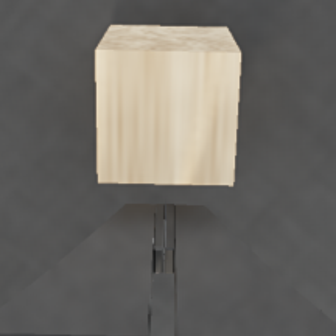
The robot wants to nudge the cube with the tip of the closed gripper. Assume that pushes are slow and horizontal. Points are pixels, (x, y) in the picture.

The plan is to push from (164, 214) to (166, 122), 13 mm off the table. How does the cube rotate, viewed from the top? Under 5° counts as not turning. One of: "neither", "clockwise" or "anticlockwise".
neither

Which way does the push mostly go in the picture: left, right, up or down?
up
